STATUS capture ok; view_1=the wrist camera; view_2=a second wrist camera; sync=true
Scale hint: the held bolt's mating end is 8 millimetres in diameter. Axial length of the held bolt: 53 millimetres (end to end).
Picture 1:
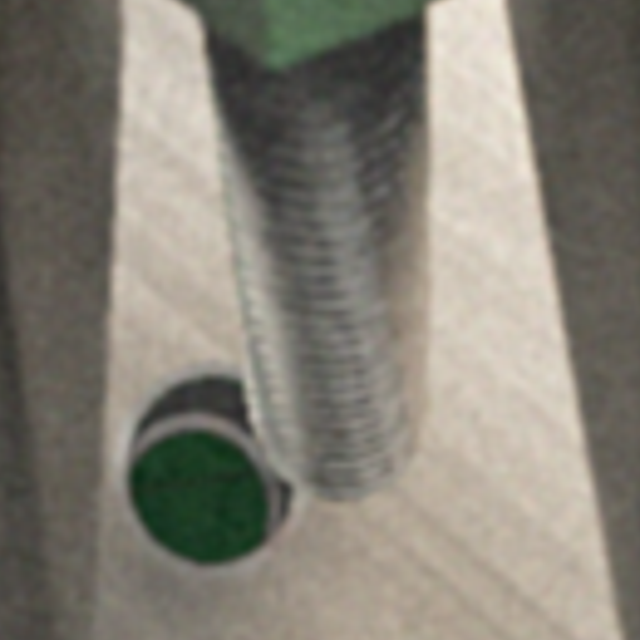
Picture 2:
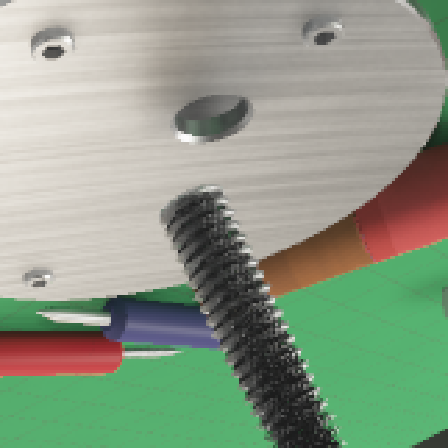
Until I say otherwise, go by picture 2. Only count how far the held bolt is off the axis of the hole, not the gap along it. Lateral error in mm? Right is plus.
-4.4 mm
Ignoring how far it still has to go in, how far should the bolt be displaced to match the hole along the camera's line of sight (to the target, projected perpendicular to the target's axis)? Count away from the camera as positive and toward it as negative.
-3.2 mm
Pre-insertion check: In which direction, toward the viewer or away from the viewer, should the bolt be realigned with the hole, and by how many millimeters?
Toward the viewer, 3.2 mm
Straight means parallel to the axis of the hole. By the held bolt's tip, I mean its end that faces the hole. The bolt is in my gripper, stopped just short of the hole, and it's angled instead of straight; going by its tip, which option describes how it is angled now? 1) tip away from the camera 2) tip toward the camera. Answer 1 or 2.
2
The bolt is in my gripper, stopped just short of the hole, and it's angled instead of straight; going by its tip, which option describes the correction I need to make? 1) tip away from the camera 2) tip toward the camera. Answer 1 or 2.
1
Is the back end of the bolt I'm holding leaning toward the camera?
No.
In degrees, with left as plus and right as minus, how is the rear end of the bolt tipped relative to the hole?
-11.1°
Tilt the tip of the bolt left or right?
Right
